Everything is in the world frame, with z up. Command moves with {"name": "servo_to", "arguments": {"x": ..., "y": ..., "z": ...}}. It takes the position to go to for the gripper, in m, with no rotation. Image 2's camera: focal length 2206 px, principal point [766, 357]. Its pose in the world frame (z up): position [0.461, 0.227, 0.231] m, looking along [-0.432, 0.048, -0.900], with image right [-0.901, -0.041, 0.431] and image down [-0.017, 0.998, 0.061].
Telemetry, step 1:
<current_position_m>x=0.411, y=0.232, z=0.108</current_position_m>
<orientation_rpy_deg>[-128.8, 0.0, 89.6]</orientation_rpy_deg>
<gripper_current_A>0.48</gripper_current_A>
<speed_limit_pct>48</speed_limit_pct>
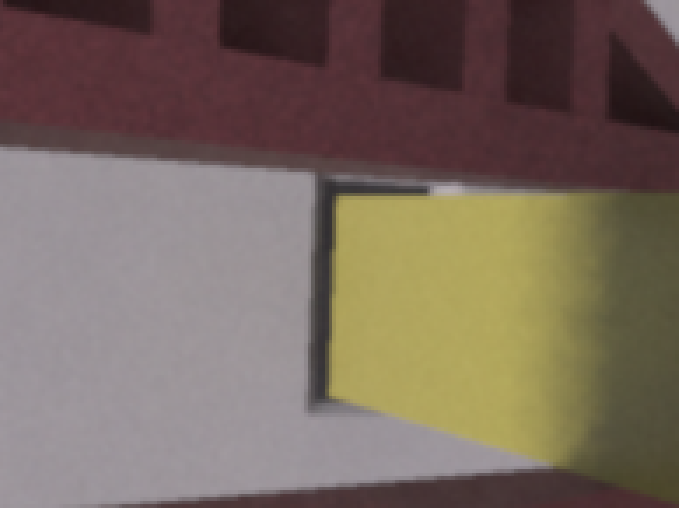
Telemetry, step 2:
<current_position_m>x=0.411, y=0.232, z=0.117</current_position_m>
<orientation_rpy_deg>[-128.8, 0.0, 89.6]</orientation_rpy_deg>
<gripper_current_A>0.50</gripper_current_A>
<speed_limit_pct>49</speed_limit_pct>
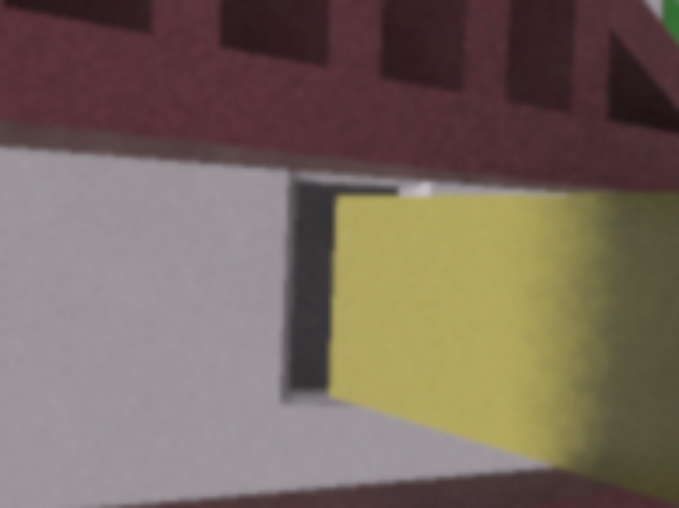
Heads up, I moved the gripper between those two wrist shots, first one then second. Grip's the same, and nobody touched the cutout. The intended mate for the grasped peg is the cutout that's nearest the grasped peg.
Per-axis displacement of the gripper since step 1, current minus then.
x=0.000, y=0.000, z=0.009
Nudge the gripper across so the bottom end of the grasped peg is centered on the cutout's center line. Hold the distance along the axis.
{"name": "servo_to", "arguments": {"x": 0.410, "y": 0.232, "z": 0.117}}
